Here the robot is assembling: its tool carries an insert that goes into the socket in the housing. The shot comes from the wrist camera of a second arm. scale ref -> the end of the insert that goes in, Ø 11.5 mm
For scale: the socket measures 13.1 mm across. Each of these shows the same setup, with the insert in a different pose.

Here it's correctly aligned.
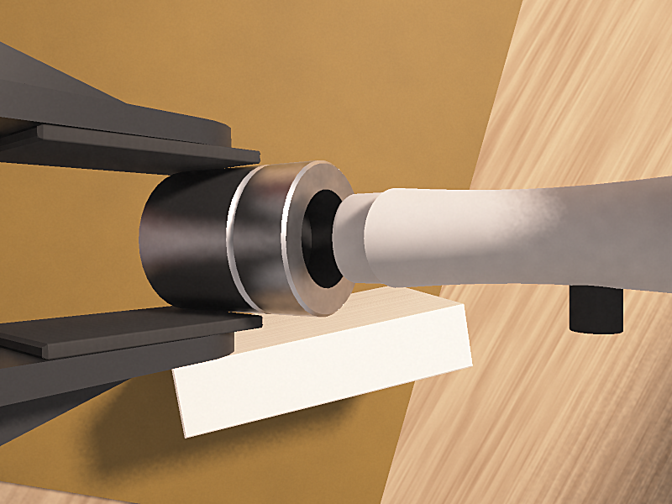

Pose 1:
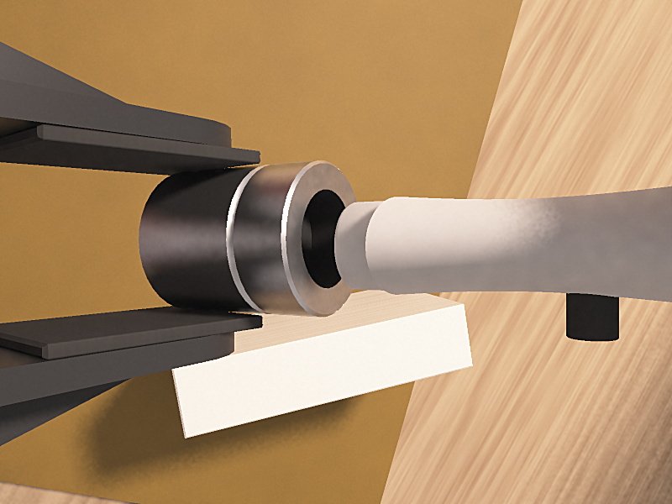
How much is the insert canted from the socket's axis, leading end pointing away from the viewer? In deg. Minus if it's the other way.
0
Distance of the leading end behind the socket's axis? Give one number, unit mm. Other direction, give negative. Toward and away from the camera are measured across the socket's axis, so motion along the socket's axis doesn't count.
+1.4
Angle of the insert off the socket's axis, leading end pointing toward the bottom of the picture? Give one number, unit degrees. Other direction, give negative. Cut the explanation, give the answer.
0

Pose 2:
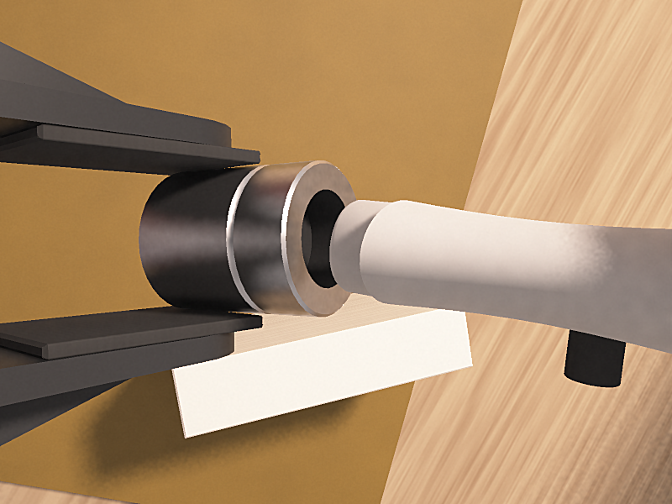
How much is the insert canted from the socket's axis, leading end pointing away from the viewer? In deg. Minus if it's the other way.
+2
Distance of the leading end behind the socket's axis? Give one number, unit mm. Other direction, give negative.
-2.9
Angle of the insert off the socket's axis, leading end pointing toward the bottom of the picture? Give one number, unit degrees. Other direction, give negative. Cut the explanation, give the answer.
-7

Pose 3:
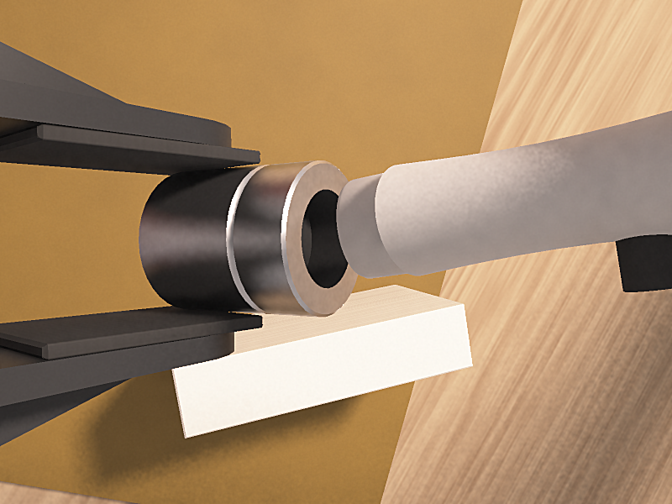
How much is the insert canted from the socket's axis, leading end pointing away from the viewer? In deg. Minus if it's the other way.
-2
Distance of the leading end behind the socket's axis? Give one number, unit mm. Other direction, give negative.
-7.4
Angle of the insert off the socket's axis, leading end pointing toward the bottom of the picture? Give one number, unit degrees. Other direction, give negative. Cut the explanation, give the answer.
+8

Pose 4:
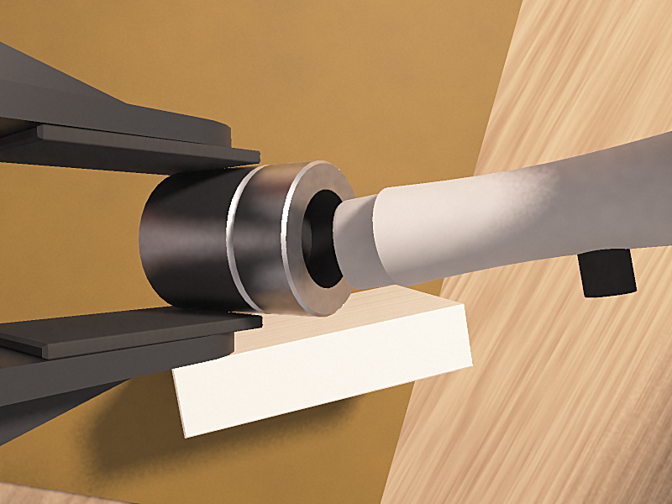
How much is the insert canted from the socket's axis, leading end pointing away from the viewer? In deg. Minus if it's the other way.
-8
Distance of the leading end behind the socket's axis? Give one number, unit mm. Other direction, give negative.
-1.2
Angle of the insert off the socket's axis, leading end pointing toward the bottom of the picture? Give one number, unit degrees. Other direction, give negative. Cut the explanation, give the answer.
+9

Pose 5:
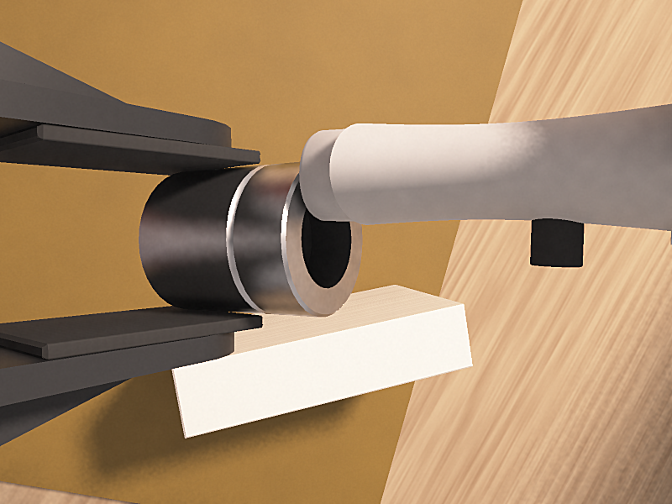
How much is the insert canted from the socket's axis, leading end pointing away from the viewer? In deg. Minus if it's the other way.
-2
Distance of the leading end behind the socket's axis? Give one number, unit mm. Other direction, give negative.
-1.8
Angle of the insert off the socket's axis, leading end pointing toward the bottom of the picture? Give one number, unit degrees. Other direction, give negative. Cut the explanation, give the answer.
-2

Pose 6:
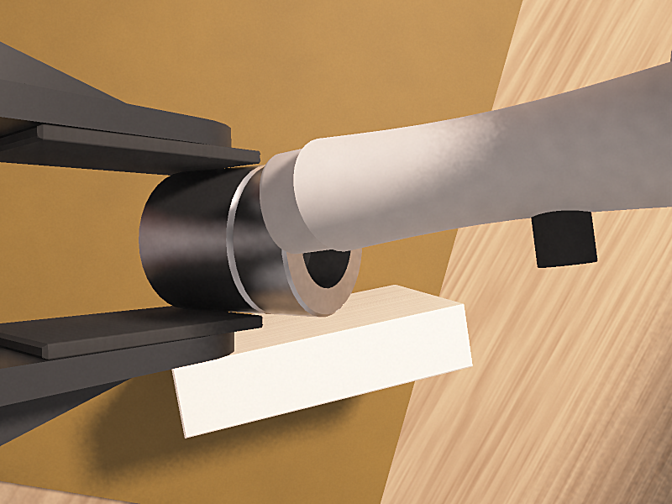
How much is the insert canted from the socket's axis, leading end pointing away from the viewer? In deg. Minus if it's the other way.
-5
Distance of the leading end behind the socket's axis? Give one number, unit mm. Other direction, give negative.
-12.1
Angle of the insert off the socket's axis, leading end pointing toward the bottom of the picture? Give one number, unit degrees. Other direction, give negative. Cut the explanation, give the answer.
+7

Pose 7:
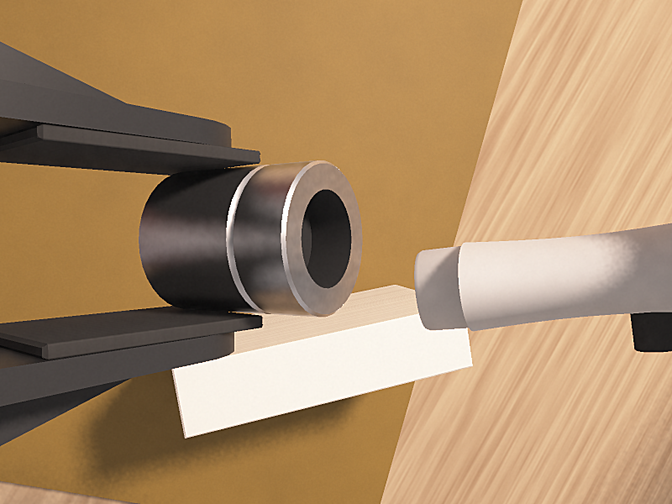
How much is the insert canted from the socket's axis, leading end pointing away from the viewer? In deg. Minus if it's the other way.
-10
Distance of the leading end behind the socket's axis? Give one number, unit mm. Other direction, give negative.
+12.8
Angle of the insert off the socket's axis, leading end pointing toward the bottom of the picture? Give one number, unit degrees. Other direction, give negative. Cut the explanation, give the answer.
+7
